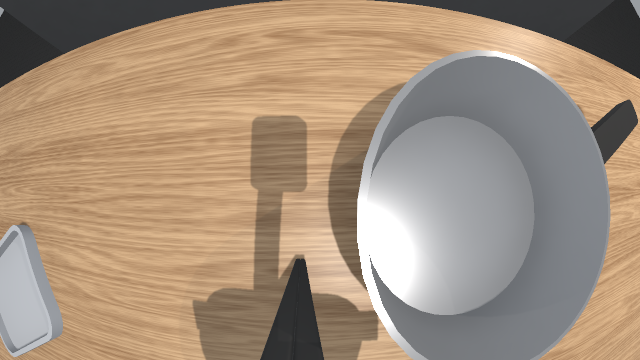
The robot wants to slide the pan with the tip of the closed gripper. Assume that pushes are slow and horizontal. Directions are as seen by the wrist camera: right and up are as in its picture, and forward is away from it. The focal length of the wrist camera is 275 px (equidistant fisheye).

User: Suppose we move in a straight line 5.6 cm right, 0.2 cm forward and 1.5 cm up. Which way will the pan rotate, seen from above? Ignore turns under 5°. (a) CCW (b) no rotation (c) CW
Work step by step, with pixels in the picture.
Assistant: The push goes from [300, 261] to [392, 234].
In the picture, it goes mostly right.
The center of mass is at [486, 211]. Projected to the push's height, it's at [470, 212].
The push's line passes through the center of mass.
Pushing right, through the center of mass, slides it with almost no turn.
Answer: b
